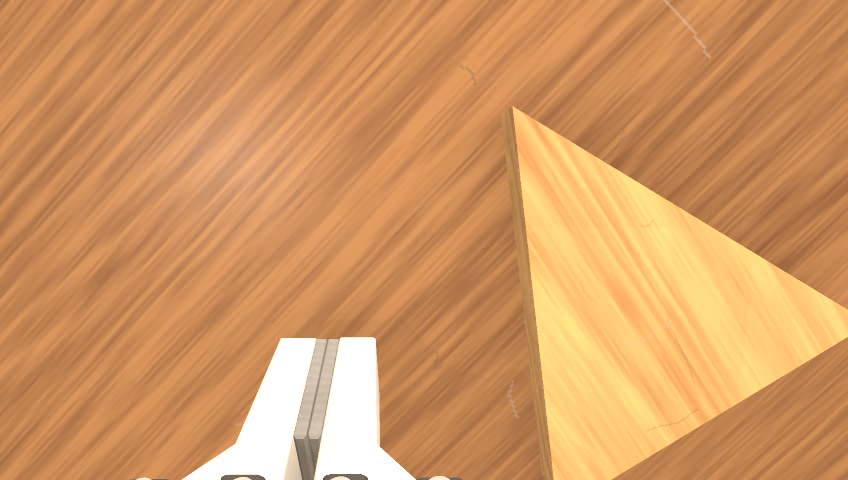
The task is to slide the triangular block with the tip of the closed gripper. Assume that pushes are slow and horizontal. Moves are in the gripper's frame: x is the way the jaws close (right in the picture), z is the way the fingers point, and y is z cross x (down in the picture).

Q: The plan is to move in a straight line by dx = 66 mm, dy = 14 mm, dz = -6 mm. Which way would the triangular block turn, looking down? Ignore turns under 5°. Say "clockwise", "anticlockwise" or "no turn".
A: anticlockwise
